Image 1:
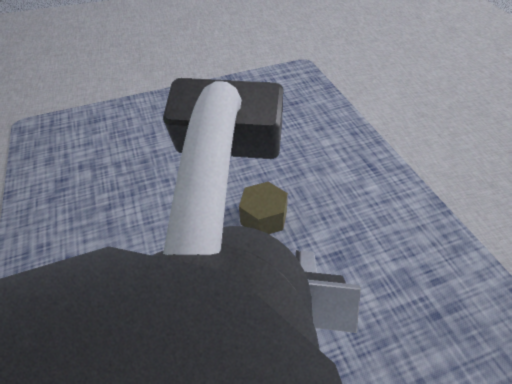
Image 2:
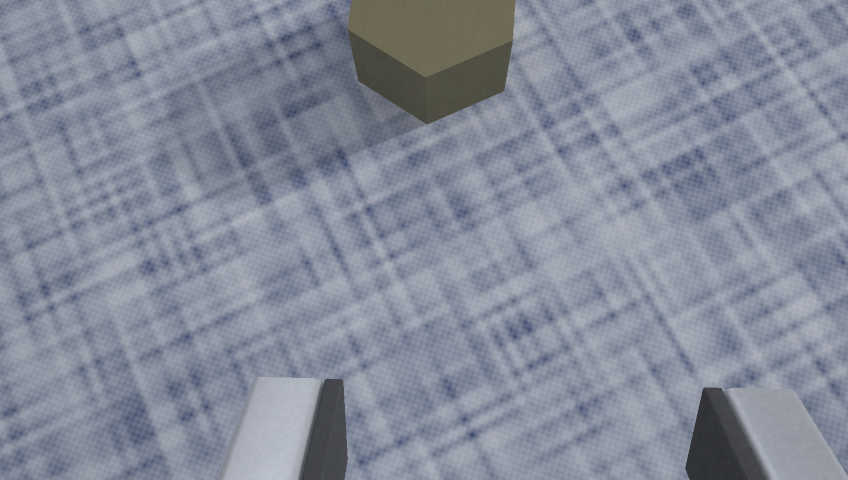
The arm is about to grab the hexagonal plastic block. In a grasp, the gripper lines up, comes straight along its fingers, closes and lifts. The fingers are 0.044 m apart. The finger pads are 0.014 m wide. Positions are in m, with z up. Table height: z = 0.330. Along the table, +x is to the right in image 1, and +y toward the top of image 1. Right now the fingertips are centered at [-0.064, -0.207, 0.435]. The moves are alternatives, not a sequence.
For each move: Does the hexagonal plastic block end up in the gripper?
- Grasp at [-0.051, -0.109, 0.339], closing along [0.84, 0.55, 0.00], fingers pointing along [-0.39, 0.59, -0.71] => No.
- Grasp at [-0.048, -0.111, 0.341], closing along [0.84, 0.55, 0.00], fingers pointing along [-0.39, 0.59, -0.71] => No.
